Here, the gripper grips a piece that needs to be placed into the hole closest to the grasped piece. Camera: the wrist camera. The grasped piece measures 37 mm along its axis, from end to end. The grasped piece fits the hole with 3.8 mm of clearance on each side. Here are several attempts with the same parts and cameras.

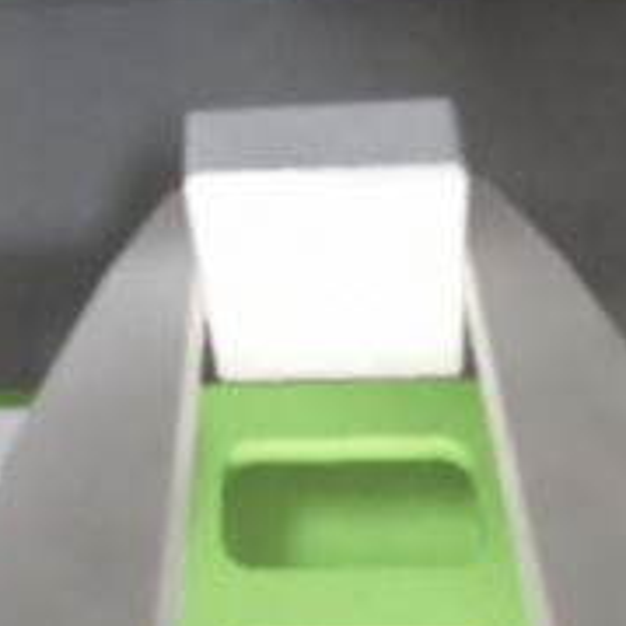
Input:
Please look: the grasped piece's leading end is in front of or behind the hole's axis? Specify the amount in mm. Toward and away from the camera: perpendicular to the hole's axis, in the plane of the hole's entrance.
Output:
0.0 mm
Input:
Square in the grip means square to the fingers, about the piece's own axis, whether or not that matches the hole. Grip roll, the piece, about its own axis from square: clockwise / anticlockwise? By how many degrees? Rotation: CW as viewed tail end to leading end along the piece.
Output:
0 deg
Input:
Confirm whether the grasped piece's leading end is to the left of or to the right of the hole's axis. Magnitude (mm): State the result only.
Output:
0.0 mm
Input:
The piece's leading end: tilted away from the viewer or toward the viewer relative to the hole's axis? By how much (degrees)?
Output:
0 deg
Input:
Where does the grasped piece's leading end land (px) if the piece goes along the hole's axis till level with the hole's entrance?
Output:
(349, 501)
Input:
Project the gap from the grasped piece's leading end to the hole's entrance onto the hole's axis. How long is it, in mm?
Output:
39.5 mm

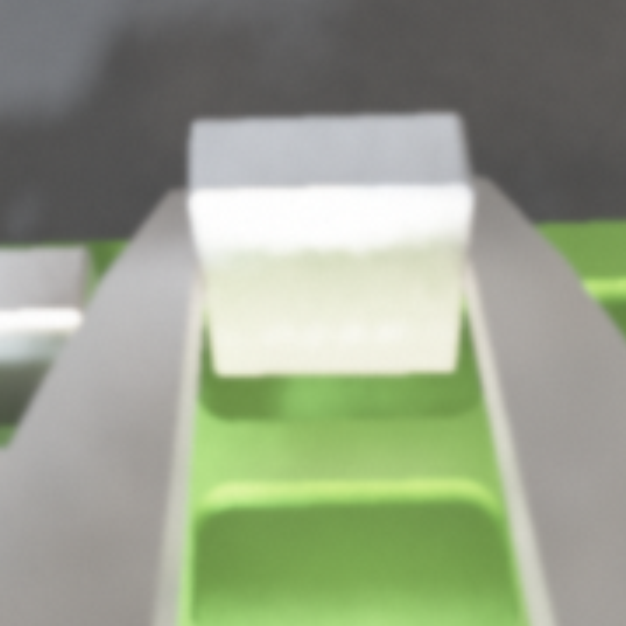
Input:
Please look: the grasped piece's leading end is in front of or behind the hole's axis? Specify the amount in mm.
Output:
3.5 mm in front
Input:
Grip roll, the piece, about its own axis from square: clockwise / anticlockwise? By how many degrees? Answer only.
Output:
0 deg
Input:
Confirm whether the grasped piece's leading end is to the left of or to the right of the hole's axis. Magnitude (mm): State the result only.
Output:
0.3 mm left
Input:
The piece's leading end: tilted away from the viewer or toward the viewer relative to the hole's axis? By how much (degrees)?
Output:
3 deg away
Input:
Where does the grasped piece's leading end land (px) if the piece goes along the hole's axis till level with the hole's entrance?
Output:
(335, 377)
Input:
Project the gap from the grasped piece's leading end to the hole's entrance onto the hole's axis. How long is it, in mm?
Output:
10.0 mm

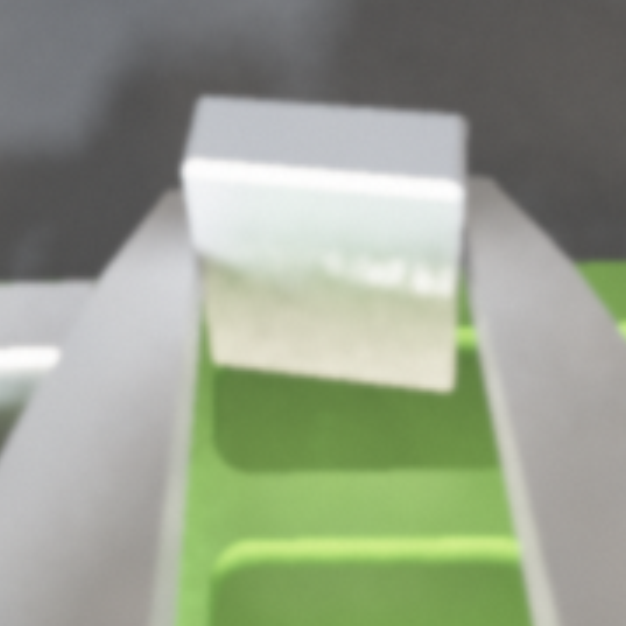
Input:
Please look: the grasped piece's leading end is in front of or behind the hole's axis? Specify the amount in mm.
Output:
4.8 mm behind
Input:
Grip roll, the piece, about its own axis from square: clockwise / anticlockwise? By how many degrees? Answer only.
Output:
9 deg clockwise
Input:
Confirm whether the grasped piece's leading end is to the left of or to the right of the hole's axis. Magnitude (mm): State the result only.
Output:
2.9 mm left
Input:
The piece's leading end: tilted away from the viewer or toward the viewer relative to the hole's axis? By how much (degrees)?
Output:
2 deg away
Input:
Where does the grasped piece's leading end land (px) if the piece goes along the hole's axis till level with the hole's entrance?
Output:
(336, 363)
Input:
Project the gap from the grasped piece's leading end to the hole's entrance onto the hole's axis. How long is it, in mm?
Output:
4.7 mm

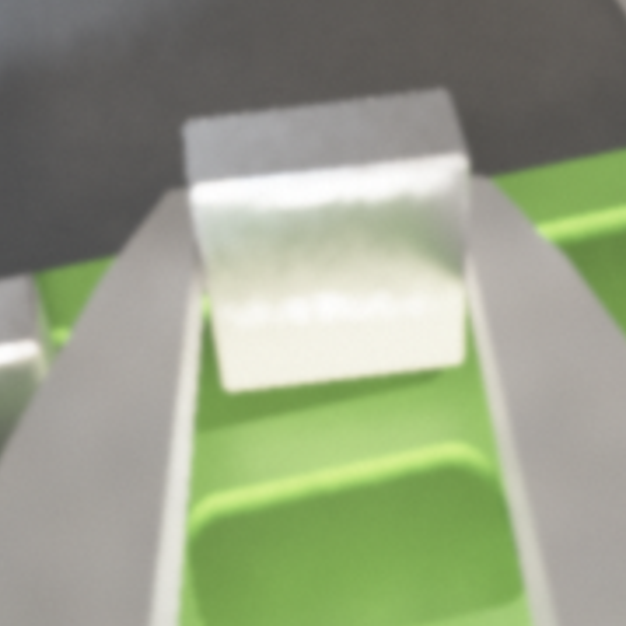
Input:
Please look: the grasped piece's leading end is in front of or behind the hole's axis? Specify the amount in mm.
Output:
3.2 mm in front
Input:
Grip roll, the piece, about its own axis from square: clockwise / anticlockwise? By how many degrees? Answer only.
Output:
6 deg anticlockwise
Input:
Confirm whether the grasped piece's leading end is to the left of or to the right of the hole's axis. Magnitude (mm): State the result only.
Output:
5.0 mm right
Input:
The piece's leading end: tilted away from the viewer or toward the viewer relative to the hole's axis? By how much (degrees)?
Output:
0 deg
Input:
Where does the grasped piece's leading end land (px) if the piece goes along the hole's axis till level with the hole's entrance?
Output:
(338, 363)
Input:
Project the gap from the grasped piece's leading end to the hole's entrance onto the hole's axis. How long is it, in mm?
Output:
4.9 mm

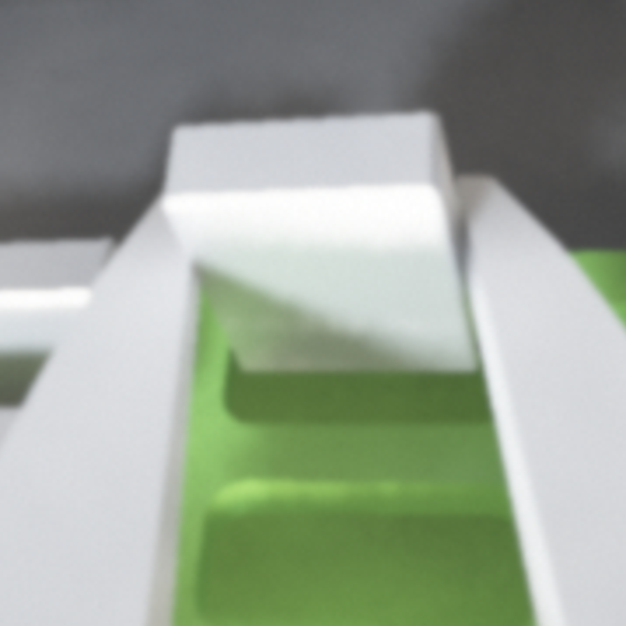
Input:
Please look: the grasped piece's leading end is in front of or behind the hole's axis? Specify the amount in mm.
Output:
2.3 mm in front
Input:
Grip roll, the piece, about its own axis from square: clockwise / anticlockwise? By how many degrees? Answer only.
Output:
5 deg clockwise
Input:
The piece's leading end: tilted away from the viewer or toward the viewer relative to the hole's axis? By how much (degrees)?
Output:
15 deg away
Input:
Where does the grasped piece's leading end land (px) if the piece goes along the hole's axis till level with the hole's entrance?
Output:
(366, 379)
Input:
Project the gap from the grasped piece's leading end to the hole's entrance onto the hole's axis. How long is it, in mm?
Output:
7.9 mm

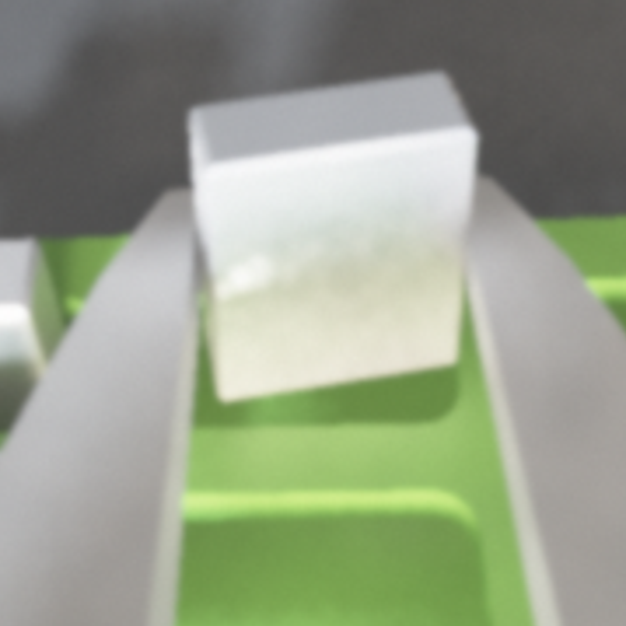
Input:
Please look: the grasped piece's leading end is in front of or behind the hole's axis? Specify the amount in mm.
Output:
0.3 mm in front
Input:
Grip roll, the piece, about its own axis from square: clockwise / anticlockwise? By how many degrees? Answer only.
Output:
11 deg anticlockwise
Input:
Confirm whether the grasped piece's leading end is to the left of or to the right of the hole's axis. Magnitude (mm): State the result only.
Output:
3.1 mm right
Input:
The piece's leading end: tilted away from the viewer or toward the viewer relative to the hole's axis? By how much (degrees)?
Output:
6 deg toward
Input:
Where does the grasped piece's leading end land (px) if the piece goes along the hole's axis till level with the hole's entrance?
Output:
(329, 355)
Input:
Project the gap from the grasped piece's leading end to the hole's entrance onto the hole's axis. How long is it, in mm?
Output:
1.5 mm

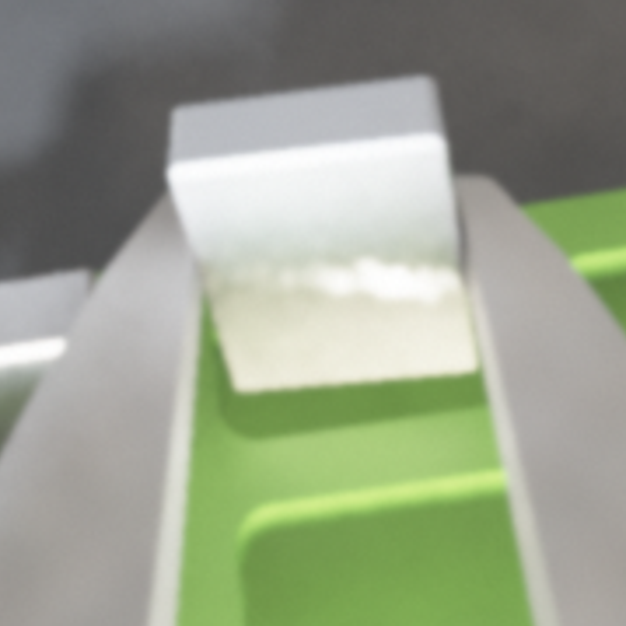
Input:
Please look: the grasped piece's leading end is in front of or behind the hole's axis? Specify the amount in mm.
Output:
1.8 mm in front
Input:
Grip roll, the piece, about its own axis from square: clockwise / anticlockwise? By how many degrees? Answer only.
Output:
0 deg
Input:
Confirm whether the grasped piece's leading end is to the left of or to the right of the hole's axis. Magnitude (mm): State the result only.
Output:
0.9 mm left
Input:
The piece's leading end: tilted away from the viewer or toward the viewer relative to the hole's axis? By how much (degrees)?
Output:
4 deg toward
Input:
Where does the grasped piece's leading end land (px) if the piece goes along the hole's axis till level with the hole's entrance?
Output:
(355, 368)
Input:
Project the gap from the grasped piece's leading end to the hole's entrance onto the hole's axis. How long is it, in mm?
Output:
4.4 mm

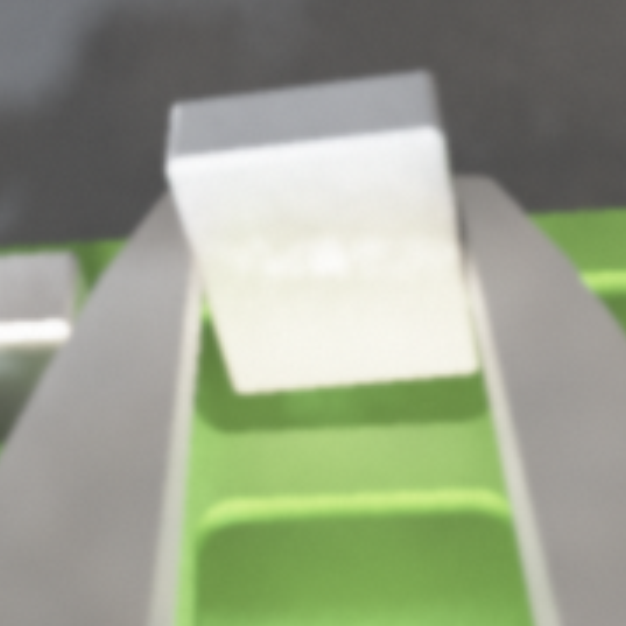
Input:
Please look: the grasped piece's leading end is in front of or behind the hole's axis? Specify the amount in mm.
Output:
1.3 mm in front
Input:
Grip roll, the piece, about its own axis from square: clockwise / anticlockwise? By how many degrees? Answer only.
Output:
1 deg clockwise
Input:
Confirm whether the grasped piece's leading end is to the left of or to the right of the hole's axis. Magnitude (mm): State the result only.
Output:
1.7 mm right
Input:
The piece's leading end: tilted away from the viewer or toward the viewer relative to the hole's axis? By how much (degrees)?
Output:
10 deg toward
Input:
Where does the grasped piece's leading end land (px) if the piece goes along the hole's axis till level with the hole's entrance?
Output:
(354, 365)
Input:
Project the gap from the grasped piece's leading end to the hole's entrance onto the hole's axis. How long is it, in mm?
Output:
3.8 mm
